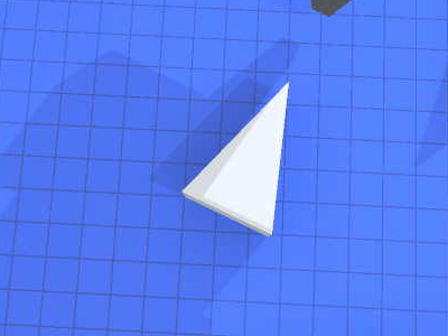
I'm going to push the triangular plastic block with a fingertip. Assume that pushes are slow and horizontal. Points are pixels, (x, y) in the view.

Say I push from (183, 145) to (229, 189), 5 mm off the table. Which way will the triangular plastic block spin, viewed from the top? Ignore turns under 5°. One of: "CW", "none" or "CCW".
CCW
